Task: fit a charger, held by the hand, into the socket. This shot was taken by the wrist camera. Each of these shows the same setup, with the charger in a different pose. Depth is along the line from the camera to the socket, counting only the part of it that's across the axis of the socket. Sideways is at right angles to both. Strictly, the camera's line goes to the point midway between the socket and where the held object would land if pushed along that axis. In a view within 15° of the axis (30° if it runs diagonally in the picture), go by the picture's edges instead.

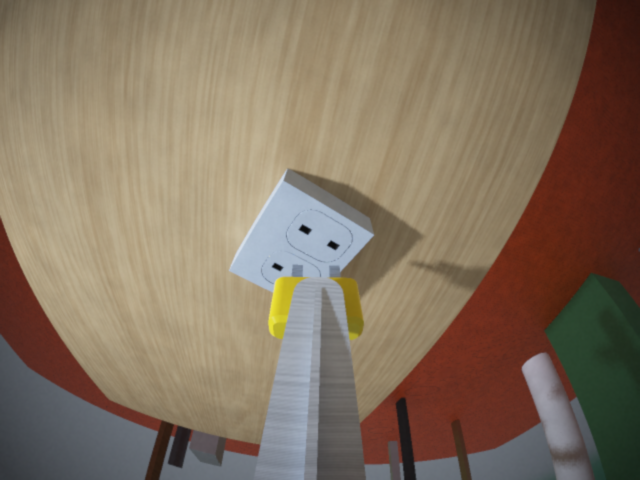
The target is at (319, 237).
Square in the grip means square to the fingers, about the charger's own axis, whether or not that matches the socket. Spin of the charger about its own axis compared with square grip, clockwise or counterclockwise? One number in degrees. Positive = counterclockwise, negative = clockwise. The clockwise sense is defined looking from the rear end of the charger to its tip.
0
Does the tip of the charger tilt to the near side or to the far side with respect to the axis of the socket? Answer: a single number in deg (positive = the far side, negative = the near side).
+3
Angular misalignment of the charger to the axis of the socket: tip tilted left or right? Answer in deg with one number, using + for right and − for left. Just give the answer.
-2
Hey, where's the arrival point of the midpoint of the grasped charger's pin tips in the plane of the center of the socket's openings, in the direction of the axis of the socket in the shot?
(317, 246)

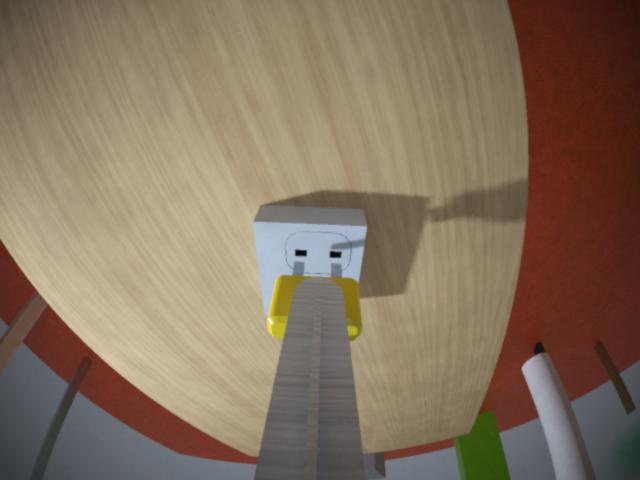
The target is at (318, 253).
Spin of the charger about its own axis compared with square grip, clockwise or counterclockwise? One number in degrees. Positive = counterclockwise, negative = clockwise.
0
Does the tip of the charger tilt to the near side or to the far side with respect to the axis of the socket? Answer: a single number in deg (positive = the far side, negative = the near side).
0
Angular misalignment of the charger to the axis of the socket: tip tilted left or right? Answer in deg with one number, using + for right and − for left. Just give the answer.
0
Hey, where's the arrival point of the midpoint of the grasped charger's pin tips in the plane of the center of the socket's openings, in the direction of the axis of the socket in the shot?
(318, 253)

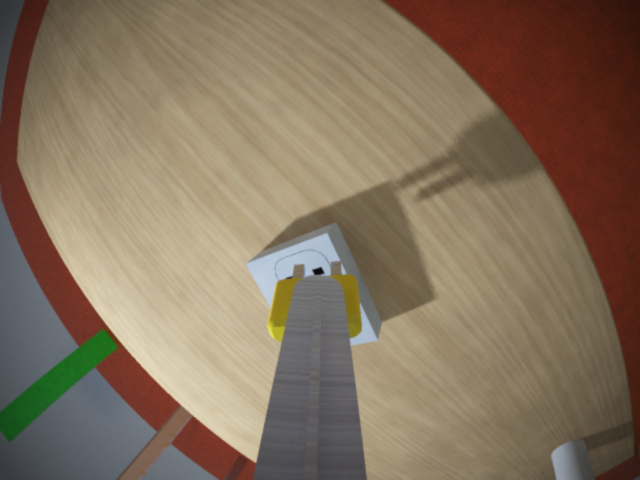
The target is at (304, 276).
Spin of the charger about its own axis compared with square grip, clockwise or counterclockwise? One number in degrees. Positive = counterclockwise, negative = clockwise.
+10
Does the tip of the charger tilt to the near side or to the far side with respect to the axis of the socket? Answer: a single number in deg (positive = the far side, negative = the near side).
-1
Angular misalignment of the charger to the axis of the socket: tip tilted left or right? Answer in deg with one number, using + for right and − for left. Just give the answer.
-20
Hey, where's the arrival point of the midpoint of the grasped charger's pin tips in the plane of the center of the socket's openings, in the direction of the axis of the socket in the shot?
(322, 259)

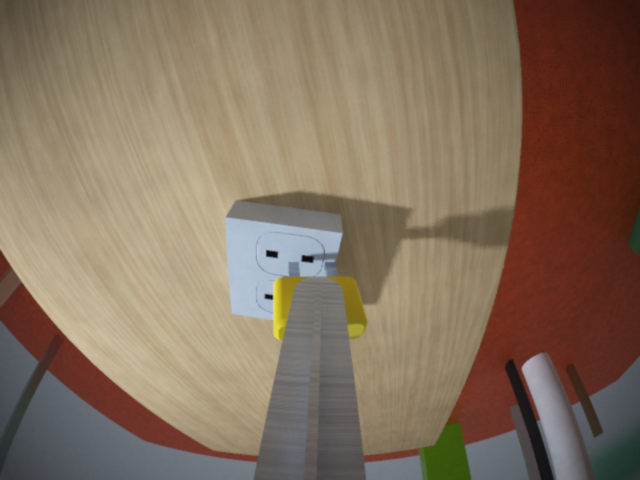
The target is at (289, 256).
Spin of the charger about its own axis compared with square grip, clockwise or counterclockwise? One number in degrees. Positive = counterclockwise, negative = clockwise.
-3
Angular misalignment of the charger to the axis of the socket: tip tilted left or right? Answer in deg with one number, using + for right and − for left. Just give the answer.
-8
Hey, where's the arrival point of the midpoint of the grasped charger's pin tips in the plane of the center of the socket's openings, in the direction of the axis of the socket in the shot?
(311, 260)

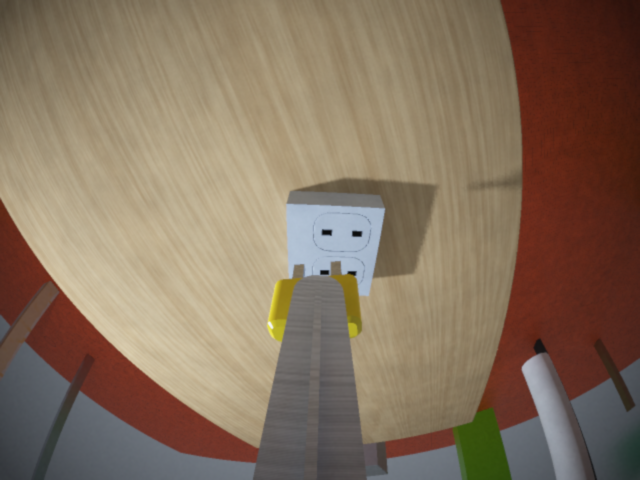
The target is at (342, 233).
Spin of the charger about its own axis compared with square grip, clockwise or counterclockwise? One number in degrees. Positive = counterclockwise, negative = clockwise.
+9
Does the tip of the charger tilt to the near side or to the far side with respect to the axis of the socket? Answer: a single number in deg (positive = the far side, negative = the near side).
0
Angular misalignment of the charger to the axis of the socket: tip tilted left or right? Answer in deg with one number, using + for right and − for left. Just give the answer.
0
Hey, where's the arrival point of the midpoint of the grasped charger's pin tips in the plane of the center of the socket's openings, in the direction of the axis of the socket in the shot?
(319, 229)

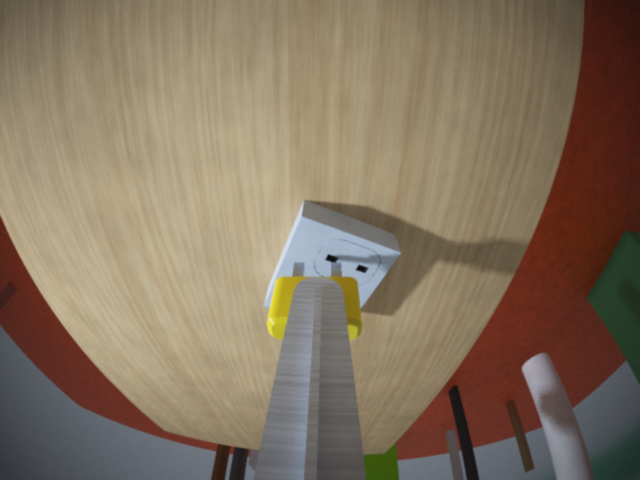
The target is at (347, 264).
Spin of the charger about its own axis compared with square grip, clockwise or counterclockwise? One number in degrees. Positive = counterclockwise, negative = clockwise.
+3
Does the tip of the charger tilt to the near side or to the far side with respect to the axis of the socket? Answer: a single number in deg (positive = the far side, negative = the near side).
0
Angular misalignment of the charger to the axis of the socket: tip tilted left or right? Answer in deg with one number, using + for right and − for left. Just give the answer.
0
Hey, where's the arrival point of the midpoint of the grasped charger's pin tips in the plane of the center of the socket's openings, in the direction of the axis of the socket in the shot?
(318, 253)
